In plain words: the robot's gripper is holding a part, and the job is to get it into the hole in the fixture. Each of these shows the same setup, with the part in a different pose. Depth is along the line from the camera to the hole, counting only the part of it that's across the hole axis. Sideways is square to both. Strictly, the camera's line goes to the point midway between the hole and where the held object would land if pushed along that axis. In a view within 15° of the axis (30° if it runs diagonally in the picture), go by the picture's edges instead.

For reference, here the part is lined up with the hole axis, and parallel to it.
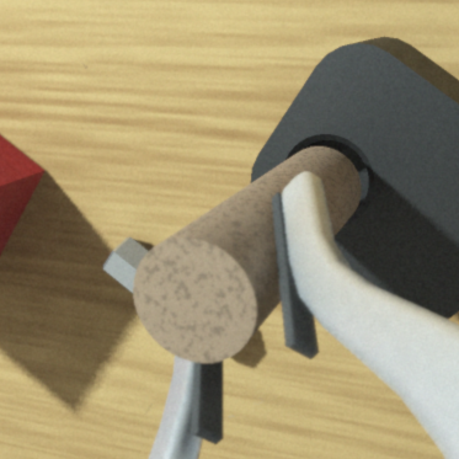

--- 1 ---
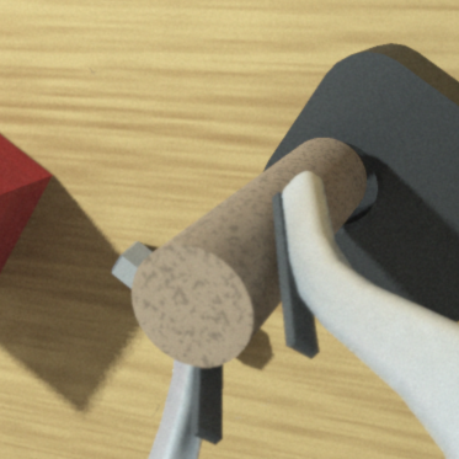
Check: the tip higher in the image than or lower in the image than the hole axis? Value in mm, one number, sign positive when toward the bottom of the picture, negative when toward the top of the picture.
-4.1
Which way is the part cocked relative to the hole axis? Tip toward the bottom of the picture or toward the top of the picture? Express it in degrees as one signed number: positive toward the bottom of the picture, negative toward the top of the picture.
-2

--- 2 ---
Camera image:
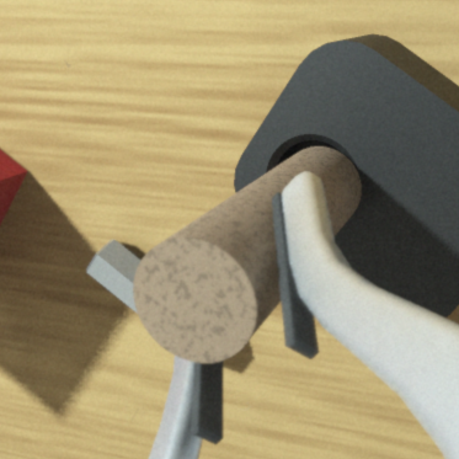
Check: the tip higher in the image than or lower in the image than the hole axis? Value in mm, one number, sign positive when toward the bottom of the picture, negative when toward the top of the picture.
0.9
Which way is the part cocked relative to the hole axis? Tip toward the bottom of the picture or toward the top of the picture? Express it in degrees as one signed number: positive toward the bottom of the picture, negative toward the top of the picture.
0

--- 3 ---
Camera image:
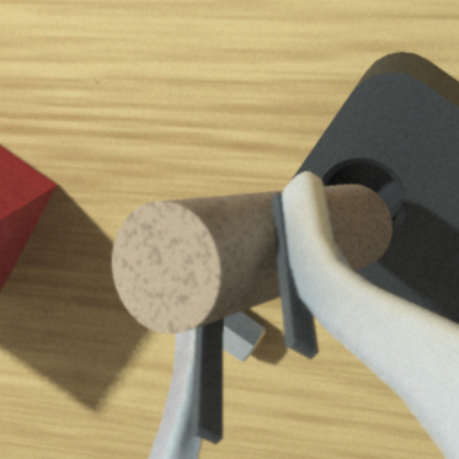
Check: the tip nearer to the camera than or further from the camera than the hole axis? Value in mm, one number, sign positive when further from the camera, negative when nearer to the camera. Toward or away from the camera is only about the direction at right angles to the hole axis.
0.0
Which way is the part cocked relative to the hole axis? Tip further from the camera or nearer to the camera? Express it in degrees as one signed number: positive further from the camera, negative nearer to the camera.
10

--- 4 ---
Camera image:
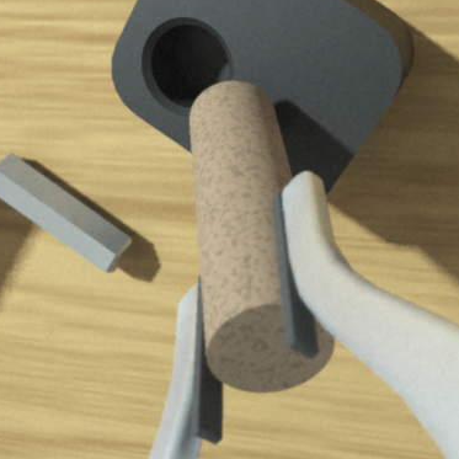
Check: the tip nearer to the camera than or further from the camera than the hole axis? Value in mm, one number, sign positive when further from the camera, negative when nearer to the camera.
-7.3
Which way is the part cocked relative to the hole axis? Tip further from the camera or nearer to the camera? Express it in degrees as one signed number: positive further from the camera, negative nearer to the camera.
13

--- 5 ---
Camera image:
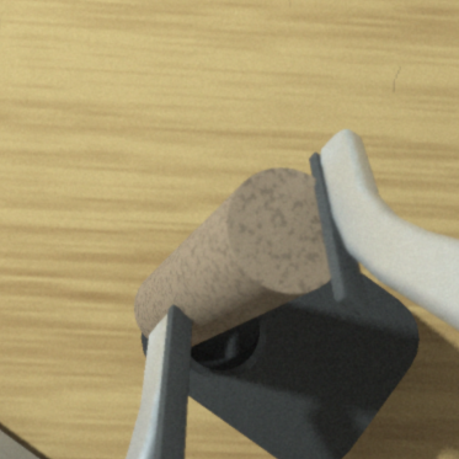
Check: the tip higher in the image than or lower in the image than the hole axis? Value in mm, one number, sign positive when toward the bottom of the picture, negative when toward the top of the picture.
-7.5
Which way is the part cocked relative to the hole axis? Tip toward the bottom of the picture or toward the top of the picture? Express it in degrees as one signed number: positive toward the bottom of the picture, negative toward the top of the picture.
17

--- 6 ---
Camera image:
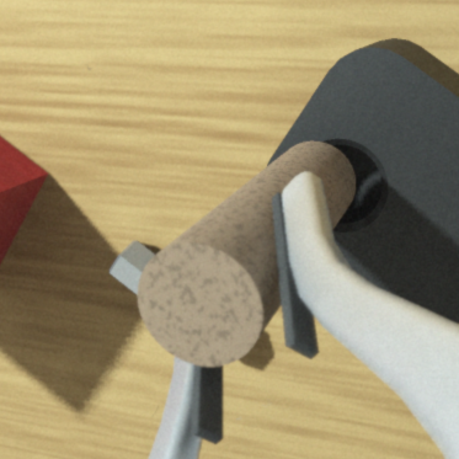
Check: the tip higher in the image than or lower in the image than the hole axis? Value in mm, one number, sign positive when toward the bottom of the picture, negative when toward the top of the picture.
-2.0
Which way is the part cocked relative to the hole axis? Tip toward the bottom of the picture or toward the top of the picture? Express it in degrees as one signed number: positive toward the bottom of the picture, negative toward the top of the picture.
-1

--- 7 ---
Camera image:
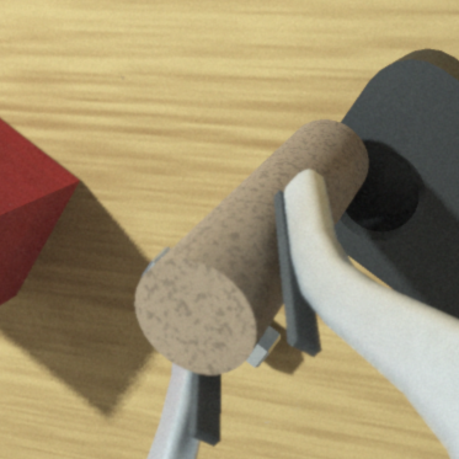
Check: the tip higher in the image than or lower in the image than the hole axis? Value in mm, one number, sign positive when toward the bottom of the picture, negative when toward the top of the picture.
-9.9
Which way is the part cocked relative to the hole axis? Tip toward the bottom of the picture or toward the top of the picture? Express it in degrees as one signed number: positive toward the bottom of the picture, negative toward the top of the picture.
-7
